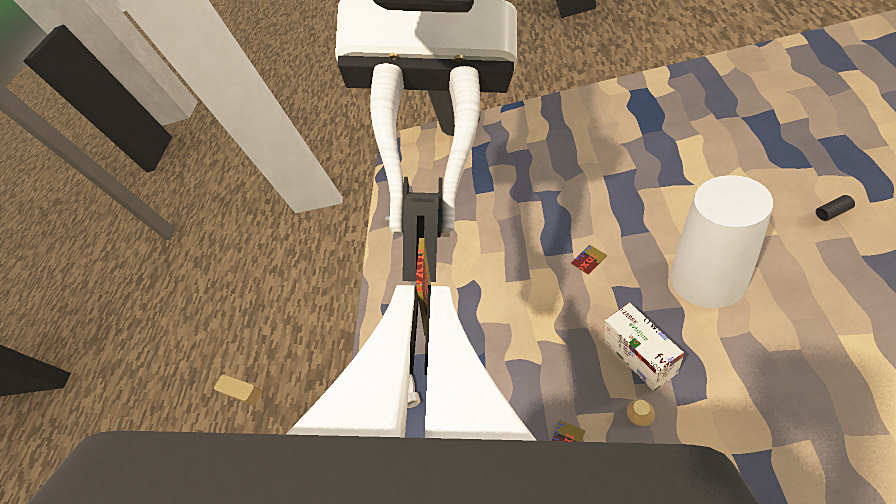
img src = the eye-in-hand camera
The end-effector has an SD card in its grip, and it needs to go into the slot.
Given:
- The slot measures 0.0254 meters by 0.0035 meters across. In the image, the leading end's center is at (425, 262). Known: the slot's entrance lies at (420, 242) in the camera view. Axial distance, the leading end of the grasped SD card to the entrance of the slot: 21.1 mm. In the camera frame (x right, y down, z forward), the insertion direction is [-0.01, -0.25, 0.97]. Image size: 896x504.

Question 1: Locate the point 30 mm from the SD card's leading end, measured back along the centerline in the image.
(423, 307)

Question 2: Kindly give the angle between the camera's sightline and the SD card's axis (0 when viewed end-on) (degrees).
34°

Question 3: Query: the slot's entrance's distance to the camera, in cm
21.2 cm

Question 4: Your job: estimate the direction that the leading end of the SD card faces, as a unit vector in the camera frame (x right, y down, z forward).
[-0.01, -0.54, 0.84]

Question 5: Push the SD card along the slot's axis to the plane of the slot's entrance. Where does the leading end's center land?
(426, 250)

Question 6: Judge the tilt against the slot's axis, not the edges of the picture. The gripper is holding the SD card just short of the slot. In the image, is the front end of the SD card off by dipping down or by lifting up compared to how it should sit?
up

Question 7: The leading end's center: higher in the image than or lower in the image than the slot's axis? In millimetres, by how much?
Lower, 4 mm

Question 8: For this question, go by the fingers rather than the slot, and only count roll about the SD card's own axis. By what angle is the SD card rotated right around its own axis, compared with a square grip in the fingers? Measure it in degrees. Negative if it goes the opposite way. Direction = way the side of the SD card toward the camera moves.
-8

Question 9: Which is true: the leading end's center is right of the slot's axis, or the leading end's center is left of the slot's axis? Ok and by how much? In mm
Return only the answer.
Right, 3 mm

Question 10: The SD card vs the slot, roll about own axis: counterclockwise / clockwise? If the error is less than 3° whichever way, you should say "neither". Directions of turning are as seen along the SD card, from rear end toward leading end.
Counterclockwise
